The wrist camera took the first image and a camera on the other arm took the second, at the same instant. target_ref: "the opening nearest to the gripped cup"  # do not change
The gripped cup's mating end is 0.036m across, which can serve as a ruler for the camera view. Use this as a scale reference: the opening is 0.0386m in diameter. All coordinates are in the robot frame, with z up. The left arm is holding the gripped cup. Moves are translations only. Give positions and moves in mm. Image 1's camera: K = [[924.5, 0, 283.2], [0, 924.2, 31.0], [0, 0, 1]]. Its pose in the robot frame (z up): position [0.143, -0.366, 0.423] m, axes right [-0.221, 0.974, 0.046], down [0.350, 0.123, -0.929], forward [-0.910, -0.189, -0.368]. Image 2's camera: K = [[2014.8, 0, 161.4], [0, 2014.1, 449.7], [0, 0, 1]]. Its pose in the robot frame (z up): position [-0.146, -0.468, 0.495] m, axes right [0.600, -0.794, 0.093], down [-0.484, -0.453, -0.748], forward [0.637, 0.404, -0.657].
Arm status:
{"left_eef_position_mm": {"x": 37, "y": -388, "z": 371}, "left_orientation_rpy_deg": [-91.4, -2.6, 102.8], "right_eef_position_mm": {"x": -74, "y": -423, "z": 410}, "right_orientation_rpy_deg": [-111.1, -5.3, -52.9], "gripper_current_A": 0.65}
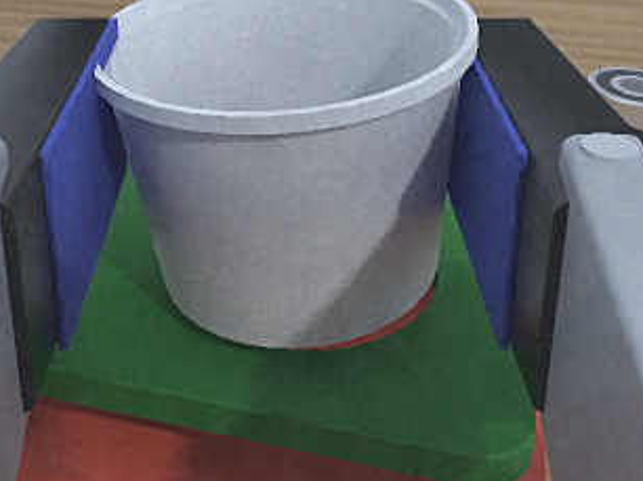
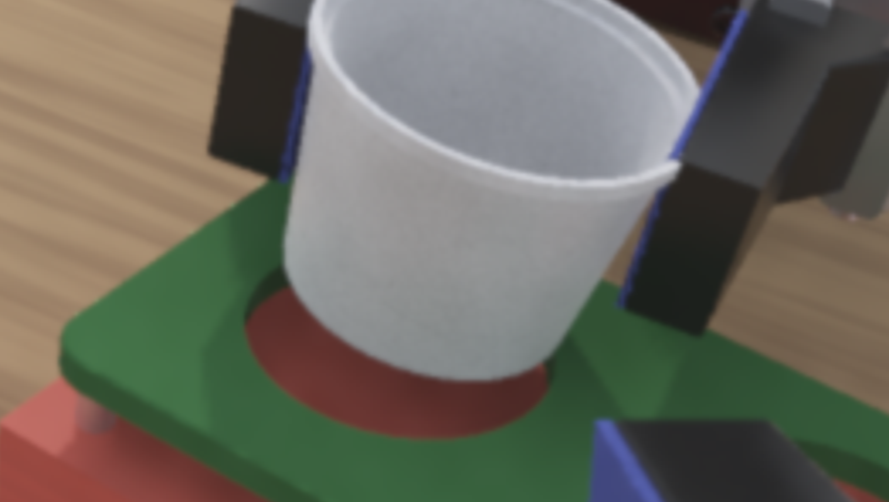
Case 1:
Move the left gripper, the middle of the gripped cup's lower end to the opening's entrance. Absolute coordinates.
{"x": 31, "y": -389, "z": 366}
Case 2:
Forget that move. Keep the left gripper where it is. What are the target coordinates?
{"x": 37, "y": -388, "z": 371}
